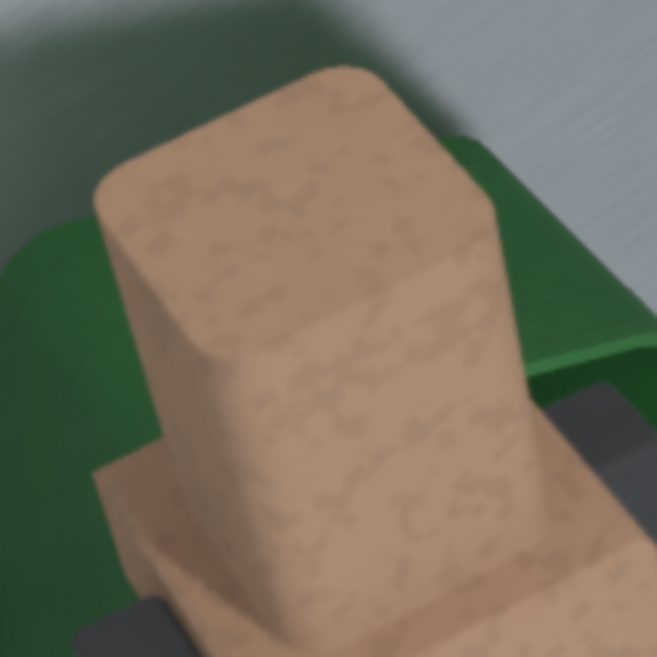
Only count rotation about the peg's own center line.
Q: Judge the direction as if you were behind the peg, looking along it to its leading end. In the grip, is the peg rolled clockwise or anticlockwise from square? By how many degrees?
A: anticlockwise, 1°
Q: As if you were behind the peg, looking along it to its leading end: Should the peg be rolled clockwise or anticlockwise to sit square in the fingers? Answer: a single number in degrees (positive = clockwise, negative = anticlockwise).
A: +1
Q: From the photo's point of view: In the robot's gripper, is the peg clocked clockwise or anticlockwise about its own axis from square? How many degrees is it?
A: clockwise, 1°
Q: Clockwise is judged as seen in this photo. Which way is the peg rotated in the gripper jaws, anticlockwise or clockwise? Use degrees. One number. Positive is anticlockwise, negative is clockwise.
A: -1
